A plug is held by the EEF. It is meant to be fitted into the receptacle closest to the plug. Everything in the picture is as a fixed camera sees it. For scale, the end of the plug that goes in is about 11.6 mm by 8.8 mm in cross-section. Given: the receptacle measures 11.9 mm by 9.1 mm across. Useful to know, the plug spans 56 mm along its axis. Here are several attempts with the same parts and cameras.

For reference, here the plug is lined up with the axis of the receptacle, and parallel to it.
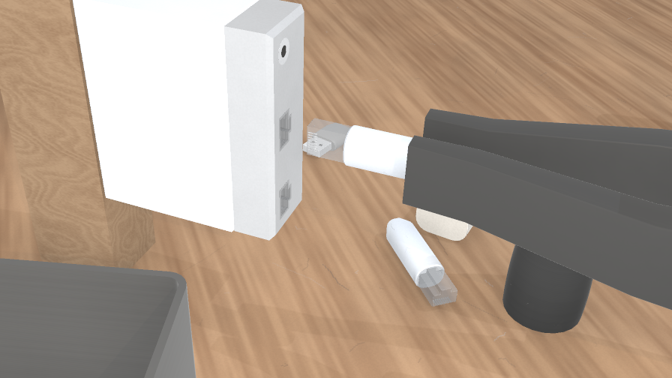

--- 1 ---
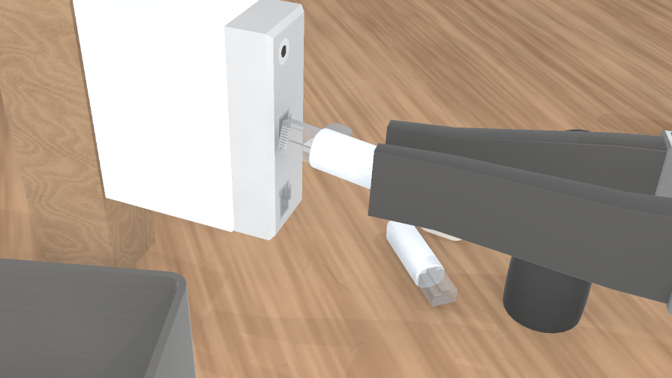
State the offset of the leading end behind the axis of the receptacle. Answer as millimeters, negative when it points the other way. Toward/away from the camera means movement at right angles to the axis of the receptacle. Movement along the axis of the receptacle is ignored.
-1.9
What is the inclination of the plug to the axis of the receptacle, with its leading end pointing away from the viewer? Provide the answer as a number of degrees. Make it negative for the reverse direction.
9
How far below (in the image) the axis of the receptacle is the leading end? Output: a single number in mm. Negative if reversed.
1.5
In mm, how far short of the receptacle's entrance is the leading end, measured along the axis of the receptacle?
1.1 mm

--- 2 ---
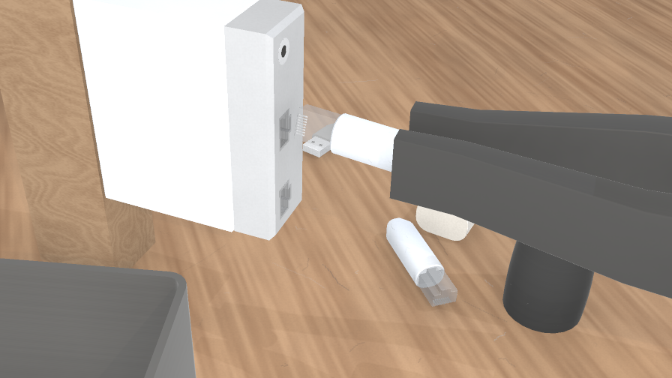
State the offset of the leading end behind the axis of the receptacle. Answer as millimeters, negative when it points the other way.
-1.7
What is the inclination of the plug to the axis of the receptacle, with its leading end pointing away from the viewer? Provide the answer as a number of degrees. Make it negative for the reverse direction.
2
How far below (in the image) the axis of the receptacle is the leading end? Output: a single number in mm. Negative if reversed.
-4.5
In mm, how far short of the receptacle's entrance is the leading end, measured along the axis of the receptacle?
5.9 mm
